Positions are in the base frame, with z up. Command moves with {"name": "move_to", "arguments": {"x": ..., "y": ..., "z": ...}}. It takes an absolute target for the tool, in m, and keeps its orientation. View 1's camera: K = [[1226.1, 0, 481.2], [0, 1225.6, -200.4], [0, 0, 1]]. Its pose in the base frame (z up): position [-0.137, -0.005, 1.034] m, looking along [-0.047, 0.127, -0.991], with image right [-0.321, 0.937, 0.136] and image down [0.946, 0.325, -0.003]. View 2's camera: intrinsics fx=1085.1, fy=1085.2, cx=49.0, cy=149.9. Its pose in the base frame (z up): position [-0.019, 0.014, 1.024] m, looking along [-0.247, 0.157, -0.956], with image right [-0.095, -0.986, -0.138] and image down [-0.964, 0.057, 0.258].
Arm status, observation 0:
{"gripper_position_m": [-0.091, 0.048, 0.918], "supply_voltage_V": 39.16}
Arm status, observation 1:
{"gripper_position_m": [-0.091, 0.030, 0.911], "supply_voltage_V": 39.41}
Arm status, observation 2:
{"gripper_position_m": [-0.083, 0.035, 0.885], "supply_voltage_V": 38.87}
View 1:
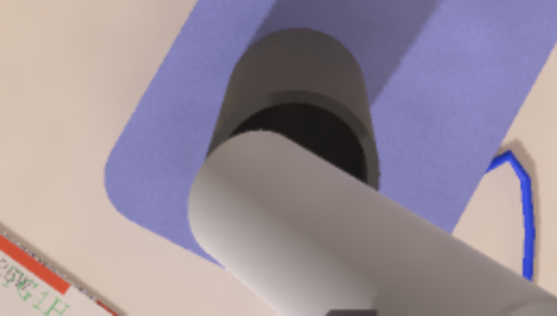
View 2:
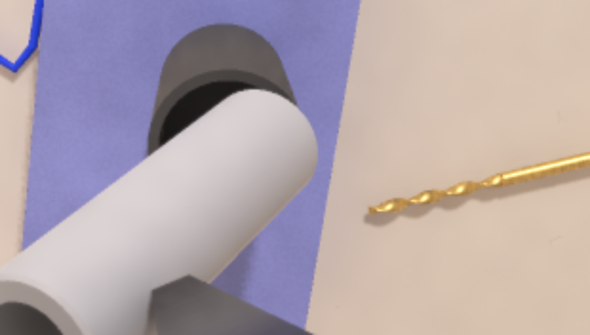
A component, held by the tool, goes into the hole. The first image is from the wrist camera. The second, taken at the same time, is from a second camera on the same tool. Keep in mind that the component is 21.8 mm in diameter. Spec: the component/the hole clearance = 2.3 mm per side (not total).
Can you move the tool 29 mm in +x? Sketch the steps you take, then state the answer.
Now at [-0.083, 0.035, 0.885]
Move by [0.029, 0.000, 0.000]
x: -0.083 + 0.029 = -0.054
y: 0.035 + 0.000 = 0.035
z: 0.885 + 0.000 = 0.885
Final answer: {"name": "move_to", "arguments": {"x": -0.054, "y": 0.035, "z": 0.885}}
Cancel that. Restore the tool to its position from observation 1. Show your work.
Now at [-0.083, 0.035, 0.885]
Move by [-0.008, -0.005, 0.026]
x: -0.083 - 0.008 = -0.091
y: 0.035 - 0.005 = 0.030
z: 0.885 + 0.026 = 0.911
Final answer: {"name": "move_to", "arguments": {"x": -0.091, "y": 0.030, "z": 0.911}}
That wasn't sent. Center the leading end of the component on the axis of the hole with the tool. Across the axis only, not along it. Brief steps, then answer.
Now at [-0.083, 0.035, 0.885]
Move by [-0.002, 0.006, 0.000]
x: -0.083 - 0.002 = -0.085
y: 0.035 + 0.006 = 0.041
z: 0.885 + 0.000 = 0.885
Final answer: {"name": "move_to", "arguments": {"x": -0.085, "y": 0.041, "z": 0.885}}
